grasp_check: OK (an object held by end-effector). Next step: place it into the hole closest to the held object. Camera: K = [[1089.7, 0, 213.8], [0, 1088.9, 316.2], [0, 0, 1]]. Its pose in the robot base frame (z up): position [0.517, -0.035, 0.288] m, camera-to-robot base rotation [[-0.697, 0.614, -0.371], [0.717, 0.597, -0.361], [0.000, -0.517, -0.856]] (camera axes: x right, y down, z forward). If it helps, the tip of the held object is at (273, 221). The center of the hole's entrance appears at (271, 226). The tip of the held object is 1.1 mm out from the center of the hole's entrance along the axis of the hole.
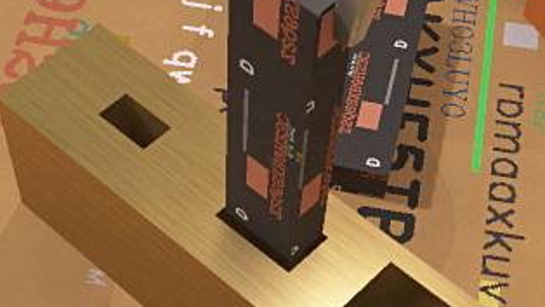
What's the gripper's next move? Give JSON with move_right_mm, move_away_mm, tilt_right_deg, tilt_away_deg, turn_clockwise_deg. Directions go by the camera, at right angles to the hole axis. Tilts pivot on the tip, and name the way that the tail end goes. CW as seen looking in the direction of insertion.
{"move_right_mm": -0.5, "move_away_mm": -0.7, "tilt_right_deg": 0, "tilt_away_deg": 0, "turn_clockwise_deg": 0}
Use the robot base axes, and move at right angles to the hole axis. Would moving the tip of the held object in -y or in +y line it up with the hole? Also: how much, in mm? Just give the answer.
0.0 mm
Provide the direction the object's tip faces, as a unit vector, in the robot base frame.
[0.00, 0.00, -1.00]
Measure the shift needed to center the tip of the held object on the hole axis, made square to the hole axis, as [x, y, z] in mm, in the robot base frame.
[0.9, 0.0, 0.0]
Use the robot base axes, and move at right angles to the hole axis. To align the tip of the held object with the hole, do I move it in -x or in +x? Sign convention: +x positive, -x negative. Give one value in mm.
0.9
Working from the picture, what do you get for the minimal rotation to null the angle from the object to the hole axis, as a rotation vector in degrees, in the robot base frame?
[0, 0, 0]
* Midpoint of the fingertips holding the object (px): (294, 4)
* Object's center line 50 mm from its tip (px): (283, 92)
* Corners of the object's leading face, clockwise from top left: (225, 210), (257, 183), (322, 233), (290, 261)
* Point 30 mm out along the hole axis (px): (276, 153)
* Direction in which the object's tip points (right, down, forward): [0.00, 0.52, 0.86]
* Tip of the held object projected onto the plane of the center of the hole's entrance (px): (273, 224)
